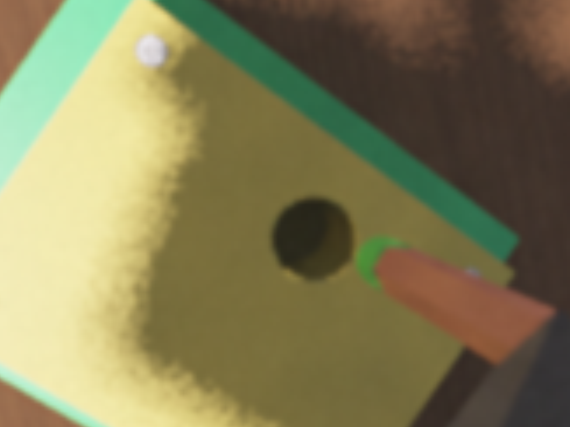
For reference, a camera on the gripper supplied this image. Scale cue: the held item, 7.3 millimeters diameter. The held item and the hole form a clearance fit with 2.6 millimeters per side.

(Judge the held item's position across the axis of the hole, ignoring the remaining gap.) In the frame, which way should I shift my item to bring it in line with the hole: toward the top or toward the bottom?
top
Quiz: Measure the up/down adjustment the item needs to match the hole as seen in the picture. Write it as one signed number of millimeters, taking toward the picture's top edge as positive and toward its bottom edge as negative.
+2.2 mm
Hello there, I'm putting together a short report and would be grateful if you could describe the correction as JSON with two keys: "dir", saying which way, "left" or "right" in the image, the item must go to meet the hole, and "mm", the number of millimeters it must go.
{"dir": "left", "mm": 7.3}
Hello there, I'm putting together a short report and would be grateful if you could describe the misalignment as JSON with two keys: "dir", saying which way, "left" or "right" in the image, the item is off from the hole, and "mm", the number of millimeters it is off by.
{"dir": "right", "mm": 7.3}
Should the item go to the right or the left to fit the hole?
It should go to the left.
